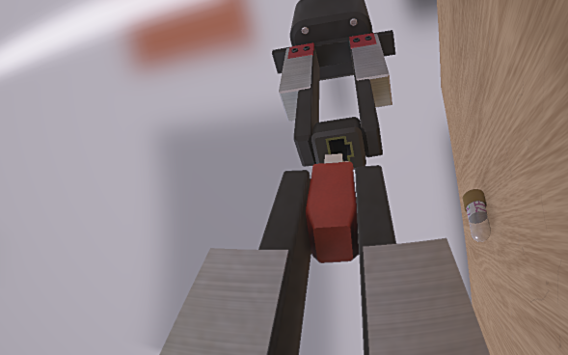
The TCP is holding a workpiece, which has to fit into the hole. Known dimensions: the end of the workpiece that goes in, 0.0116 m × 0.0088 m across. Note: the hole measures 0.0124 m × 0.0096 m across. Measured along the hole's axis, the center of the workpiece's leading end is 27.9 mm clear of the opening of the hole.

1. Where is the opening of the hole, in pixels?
(338, 151)
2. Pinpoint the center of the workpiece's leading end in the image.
(334, 167)
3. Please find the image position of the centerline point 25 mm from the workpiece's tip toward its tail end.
(334, 198)
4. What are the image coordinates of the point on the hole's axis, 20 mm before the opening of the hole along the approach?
(337, 170)
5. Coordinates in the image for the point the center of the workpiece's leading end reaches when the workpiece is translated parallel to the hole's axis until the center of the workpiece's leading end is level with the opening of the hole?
(336, 140)
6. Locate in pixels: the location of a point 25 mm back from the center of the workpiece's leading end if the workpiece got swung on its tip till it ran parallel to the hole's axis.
(332, 201)
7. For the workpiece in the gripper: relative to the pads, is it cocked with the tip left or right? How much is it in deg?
1° left
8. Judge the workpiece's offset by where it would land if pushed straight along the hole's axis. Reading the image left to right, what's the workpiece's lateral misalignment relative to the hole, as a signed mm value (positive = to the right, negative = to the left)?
-1.1 mm
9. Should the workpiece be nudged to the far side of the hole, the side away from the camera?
Yes
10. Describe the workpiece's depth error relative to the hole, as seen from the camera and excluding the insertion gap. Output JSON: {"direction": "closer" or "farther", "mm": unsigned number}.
{"direction": "closer", "mm": 5.5}
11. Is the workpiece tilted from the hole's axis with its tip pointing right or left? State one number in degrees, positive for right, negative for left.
-1
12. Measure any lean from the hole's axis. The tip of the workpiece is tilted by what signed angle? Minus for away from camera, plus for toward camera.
-3°
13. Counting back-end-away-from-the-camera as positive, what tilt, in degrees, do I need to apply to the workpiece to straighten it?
3 degrees
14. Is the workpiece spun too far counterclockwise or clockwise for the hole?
Clockwise
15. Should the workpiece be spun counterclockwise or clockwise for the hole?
Counterclockwise
